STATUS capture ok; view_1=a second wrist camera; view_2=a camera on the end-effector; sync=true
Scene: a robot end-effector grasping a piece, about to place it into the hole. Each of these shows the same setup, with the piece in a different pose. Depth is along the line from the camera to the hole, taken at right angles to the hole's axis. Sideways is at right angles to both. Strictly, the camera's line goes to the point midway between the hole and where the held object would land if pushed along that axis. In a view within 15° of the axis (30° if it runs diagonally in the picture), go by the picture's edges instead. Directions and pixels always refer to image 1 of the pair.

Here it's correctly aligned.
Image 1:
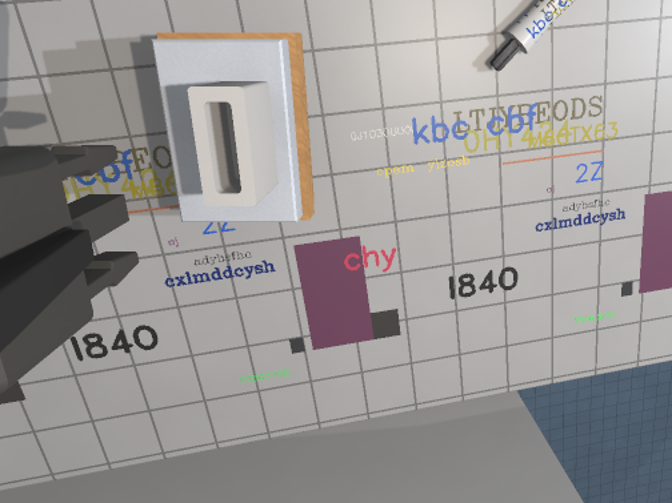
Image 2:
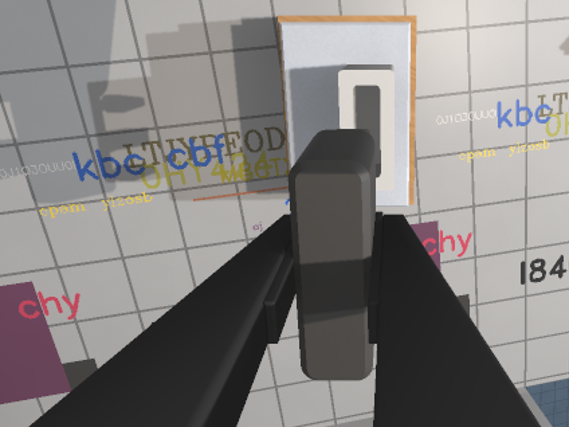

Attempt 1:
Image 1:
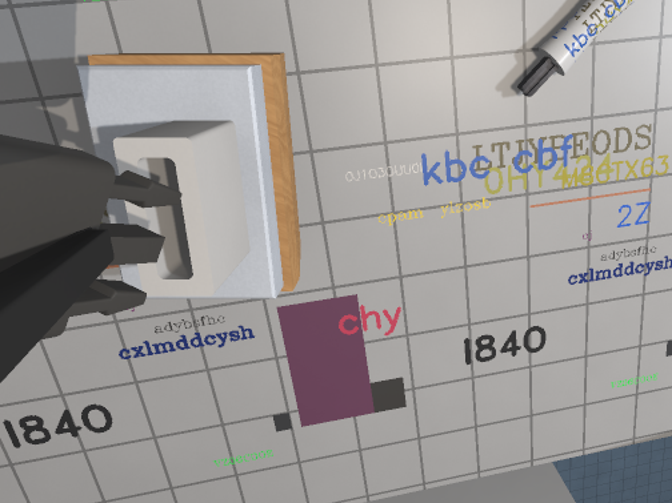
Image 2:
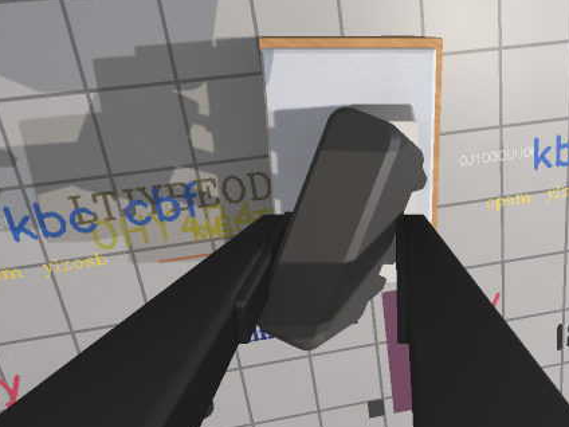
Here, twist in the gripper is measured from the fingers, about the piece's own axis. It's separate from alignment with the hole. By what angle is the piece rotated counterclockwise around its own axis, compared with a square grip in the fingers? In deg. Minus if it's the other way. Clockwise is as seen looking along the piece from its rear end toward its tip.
-22
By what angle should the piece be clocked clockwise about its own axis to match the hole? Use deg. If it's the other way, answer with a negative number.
-20
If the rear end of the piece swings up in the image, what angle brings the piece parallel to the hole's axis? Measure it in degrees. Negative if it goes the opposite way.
-19
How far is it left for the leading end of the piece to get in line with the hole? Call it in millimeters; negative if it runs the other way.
2.3
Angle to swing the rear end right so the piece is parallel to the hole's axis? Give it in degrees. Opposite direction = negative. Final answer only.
11
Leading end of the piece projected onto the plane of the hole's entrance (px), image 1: (176, 223)
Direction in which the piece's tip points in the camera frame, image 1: [0.19, -0.03, 0.98]

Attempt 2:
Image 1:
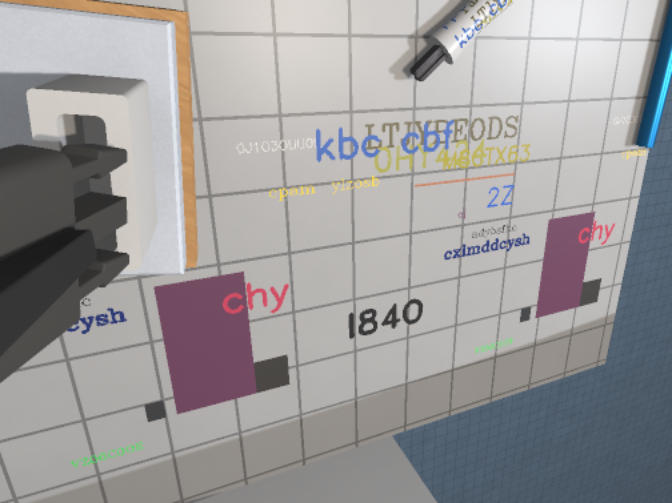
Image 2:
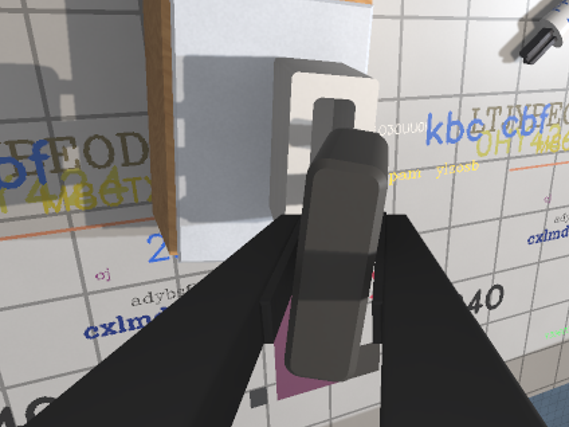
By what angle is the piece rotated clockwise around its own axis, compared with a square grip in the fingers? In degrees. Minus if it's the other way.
10
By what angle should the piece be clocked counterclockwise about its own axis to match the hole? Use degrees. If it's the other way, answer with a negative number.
3
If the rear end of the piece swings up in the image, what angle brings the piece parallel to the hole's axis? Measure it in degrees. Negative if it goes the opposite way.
-3
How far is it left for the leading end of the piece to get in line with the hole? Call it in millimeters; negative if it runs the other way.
3.9
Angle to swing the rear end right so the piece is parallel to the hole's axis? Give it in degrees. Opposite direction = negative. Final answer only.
17
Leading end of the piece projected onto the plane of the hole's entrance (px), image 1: (113, 201)
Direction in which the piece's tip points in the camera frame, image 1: [0.00, -0.36, 0.93]

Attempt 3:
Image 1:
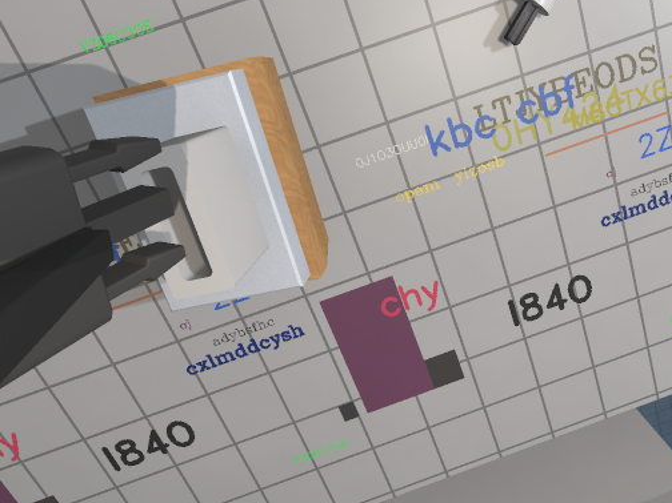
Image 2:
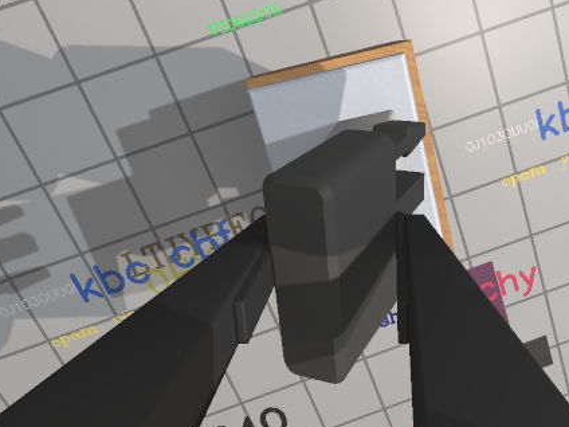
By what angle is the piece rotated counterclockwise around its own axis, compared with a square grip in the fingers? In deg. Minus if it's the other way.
1
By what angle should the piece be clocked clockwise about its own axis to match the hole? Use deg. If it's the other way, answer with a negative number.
-13
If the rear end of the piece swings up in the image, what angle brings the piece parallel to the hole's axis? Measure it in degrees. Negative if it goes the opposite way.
5
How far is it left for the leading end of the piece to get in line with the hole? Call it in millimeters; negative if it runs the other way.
8.6
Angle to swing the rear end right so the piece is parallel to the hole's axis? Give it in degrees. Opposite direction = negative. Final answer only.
18
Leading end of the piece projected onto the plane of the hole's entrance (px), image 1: (204, 173)
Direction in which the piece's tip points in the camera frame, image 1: [0.35, -0.42, 0.84]
